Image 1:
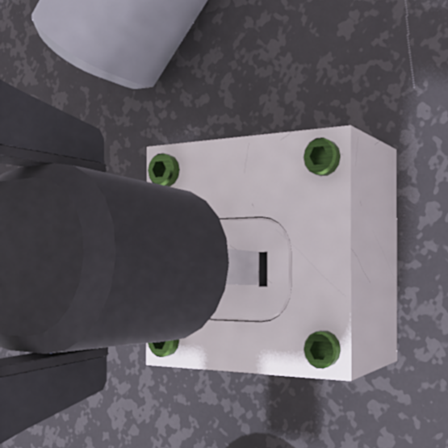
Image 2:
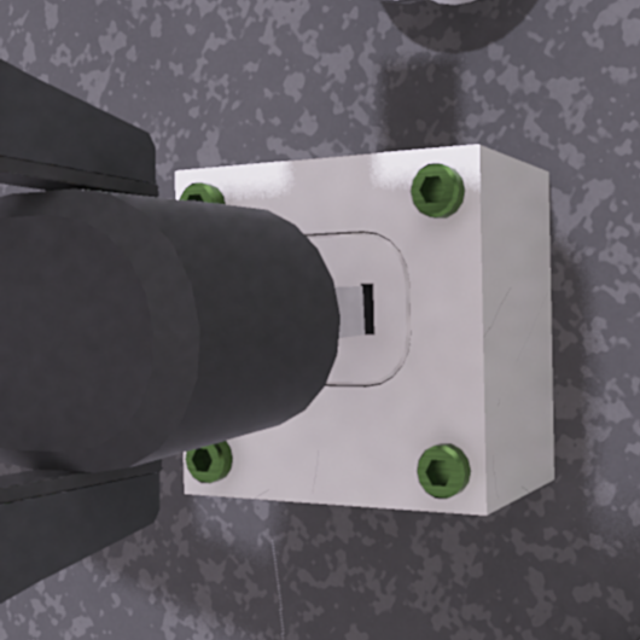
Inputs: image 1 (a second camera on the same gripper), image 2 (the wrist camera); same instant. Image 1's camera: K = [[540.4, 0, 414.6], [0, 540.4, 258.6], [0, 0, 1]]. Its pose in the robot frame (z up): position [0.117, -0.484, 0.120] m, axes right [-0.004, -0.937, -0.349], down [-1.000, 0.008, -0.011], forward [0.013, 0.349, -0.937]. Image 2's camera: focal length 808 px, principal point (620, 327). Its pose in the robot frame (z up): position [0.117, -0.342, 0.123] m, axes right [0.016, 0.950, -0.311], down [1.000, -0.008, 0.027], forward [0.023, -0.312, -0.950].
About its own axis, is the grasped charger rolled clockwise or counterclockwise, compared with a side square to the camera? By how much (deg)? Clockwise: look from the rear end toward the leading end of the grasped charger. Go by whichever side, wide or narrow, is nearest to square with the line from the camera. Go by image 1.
3° counterclockwise
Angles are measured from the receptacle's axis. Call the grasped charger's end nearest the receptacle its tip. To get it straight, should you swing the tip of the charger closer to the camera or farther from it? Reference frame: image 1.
farther
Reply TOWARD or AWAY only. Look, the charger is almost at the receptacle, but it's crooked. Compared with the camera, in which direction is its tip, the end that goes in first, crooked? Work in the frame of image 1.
TOWARD
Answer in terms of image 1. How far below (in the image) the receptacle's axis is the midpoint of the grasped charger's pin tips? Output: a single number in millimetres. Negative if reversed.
-0.2
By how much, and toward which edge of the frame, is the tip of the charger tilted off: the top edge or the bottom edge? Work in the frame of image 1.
3° toward the bottom edge
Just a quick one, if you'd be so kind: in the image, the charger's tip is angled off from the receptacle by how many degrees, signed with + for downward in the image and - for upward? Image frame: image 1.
+3°
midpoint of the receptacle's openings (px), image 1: (236, 269)
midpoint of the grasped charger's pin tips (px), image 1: (229, 268)
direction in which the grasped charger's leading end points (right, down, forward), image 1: [0.39, 0.05, 0.92]
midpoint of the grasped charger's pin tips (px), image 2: (317, 311)
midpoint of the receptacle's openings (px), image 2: (327, 309)
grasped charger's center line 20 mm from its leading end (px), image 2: (201, 320)
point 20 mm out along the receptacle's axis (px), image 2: (208, 311)
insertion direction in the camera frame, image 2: [0.31, -0.03, 0.95]
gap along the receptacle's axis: 1.9 mm
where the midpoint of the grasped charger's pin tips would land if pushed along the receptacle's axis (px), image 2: (327, 311)
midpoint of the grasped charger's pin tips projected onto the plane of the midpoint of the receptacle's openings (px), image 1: (236, 268)
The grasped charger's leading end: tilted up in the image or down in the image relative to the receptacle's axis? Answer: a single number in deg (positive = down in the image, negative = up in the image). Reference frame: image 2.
-2
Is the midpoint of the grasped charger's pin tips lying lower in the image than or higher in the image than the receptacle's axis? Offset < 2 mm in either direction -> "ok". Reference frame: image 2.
ok
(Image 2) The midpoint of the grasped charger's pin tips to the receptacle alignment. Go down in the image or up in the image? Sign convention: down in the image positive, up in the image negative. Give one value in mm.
-0.2
